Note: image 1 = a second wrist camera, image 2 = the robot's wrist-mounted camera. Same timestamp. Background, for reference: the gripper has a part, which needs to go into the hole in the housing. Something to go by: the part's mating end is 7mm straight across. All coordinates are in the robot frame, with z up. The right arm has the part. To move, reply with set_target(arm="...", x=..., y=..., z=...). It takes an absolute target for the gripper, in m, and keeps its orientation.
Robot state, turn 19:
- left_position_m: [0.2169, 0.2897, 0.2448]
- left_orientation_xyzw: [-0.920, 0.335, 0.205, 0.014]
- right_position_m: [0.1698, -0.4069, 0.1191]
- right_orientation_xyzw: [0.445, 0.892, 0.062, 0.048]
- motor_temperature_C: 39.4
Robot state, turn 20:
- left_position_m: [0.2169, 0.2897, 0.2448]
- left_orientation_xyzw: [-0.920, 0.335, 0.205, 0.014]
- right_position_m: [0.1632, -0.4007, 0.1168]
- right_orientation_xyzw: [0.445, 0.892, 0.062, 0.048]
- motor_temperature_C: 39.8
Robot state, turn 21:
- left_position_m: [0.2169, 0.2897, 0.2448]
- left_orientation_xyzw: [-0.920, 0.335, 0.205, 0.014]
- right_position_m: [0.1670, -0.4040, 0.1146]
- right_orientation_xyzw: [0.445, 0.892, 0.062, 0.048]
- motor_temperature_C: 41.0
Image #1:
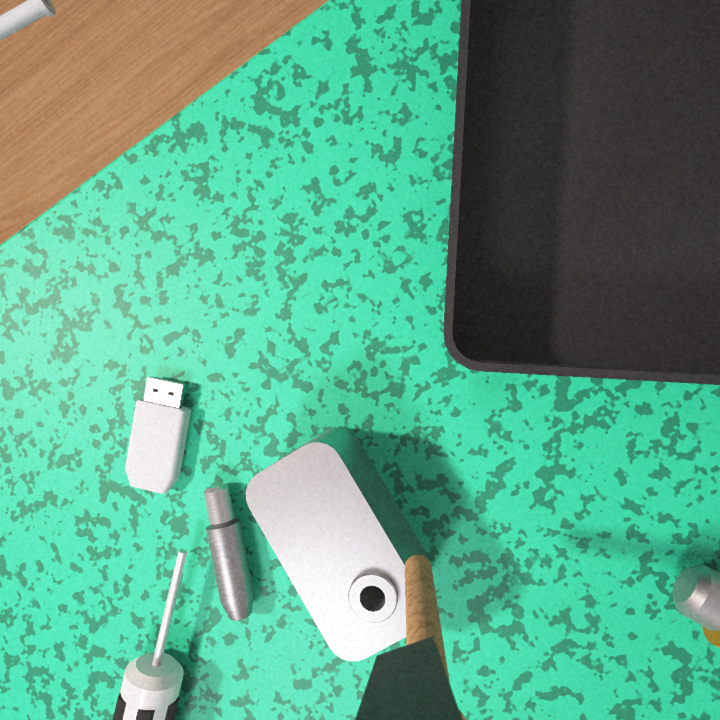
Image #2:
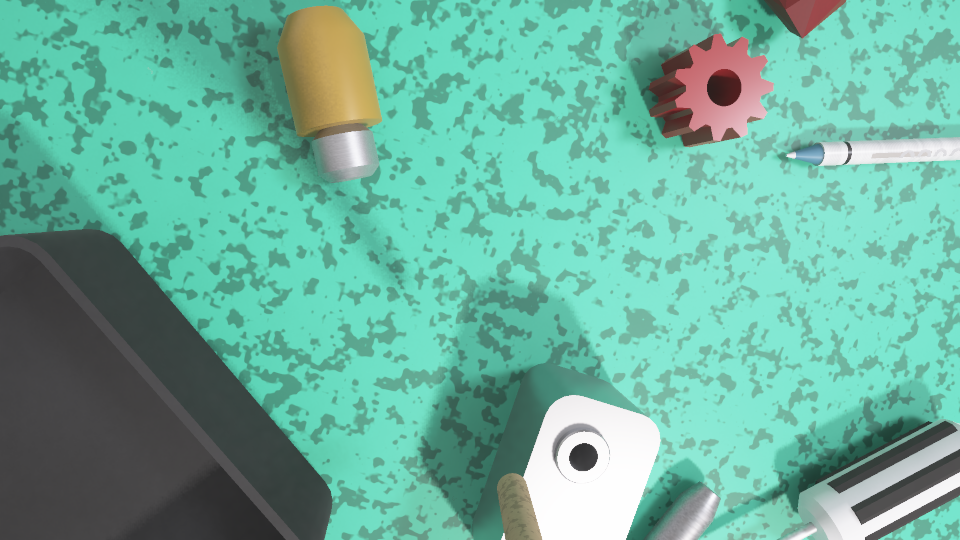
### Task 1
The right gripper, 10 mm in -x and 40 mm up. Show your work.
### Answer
Now at [0.1670, -0.4040, 0.1146]
Move by [-0.0100, 0.0000, 0.0400]
x: 0.1670 - 0.0100 = 0.1570
y: -0.4040 + 0.0000 = -0.4040
z: 0.1146 + 0.0400 = 0.1546
Final answer: set_target(arm="right", x=0.1570, y=-0.4040, z=0.1546)
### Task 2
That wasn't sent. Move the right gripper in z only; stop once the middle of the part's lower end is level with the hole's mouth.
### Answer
set_target(arm="right", x=0.1670, y=-0.4040, z=0.0979)
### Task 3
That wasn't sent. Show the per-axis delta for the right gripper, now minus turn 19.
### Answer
[-0.0028, 0.0029, -0.0045]
